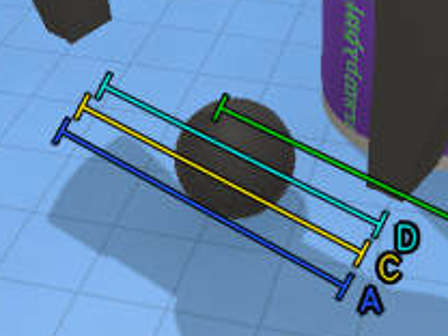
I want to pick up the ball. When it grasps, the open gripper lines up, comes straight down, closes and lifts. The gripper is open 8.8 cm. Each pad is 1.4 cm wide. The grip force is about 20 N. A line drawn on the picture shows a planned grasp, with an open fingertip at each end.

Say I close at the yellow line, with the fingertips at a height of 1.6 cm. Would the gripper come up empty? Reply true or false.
false
